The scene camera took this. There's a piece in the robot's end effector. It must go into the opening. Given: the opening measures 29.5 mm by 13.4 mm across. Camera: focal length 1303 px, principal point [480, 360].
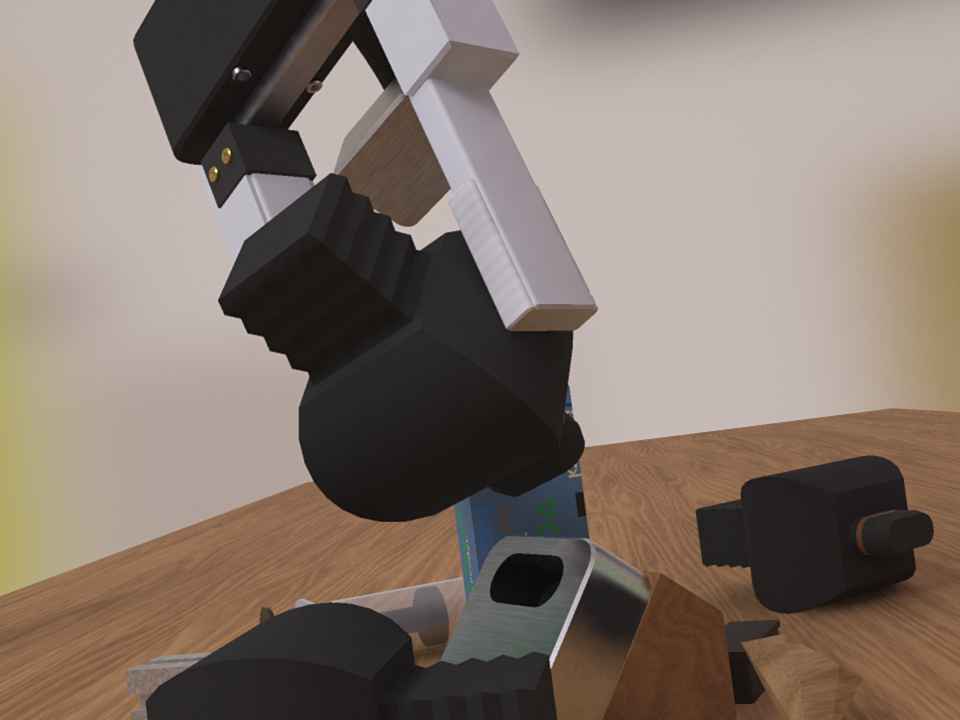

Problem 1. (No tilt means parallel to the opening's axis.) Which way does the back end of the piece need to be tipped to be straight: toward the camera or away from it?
The back end needs to be tipped away from the camera.
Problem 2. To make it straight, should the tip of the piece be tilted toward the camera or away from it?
The tip should be tilted 2° toward the camera.
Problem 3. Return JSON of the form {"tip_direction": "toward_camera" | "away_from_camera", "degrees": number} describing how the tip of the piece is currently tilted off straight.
{"tip_direction": "away_from_camera", "degrees": 2}
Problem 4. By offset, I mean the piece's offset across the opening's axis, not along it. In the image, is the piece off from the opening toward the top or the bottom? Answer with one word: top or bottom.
top
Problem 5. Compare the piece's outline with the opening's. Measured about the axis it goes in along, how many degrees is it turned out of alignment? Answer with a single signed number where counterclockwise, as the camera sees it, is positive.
+29 degrees
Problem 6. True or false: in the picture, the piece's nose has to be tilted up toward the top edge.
True
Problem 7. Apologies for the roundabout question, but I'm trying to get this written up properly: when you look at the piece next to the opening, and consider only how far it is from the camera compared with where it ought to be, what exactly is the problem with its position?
It's too far from the camera
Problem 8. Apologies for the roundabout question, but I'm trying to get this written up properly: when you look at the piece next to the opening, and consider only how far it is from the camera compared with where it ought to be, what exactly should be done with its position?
Move it closer to the camera
